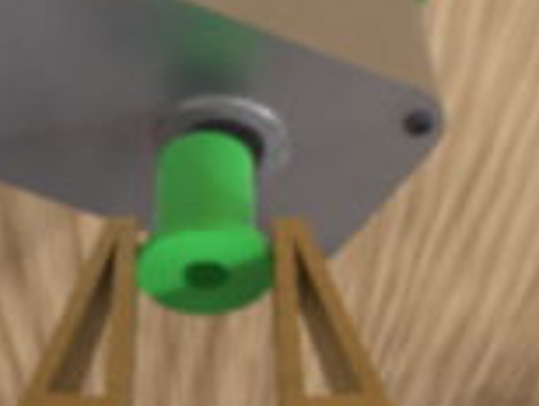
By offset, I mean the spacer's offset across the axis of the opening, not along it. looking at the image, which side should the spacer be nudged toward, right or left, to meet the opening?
right

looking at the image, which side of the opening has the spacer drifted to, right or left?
left

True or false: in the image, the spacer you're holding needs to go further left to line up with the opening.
False

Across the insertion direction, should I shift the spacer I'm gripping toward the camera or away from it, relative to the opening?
I should shift it away from the camera.

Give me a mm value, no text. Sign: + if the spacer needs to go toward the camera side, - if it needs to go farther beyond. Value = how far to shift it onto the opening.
-4

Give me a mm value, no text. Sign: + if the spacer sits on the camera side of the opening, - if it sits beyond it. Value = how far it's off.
4
